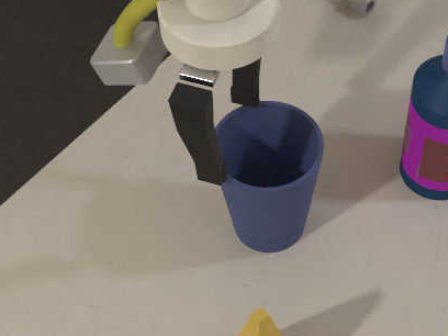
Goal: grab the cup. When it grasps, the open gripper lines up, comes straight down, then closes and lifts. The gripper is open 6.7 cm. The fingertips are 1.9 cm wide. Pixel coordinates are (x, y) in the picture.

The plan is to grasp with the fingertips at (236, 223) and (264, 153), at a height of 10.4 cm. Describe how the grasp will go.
It's held firmly, and lifts cleanly.
